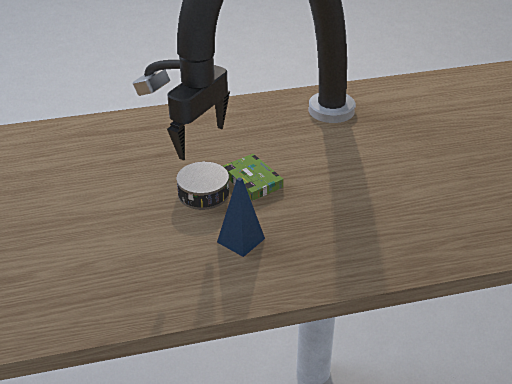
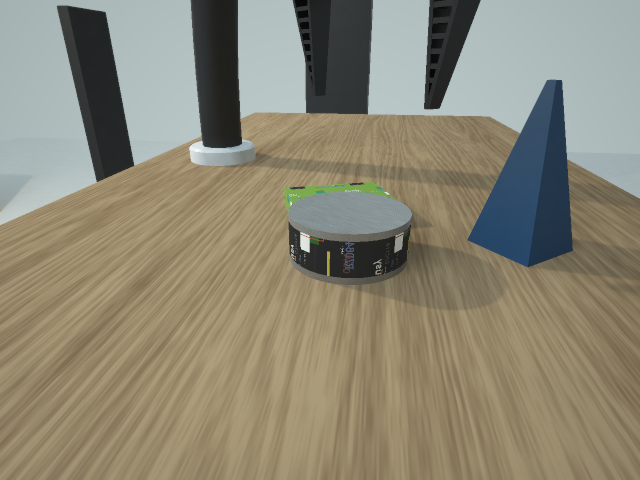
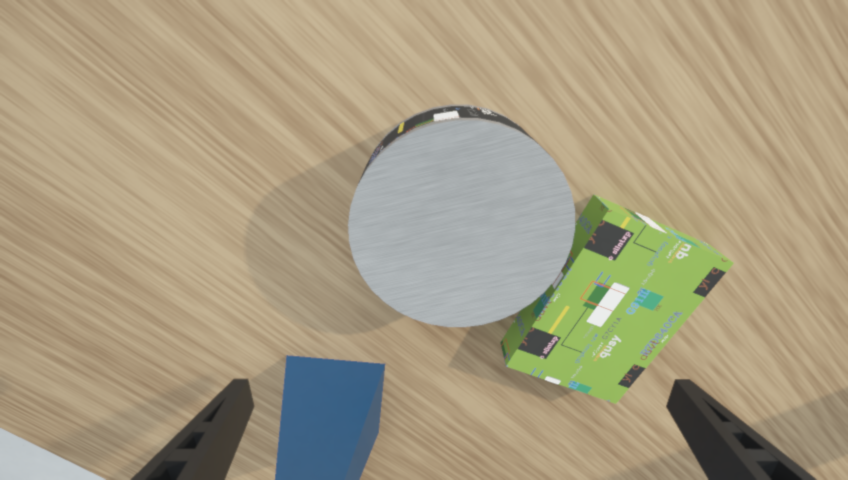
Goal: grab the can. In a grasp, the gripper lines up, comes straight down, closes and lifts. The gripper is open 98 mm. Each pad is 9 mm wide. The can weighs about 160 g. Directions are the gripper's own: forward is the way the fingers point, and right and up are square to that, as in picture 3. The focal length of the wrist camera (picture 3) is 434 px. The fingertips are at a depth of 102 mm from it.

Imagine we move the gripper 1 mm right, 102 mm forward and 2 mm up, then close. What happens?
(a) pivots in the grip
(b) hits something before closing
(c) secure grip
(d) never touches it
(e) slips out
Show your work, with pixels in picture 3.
Open fingertips: [335, 216] and [556, 217]
Their height above the table: 5 mm
Way in: clear.
The fingers overlap it by 30 mm from their tips.
Width at the pads: 84 mm
Once gripped, the pads press on it head-on.
Weight: about 160 g
Center of mass: [458, 217], 5 mm horizontally from the middle of where it's gripped
The pads can hold that.
Answer: c

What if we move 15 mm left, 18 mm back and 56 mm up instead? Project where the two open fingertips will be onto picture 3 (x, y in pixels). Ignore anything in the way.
[34, 191] and [728, 192]

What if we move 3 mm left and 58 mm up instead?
[177, 147] and [733, 147]
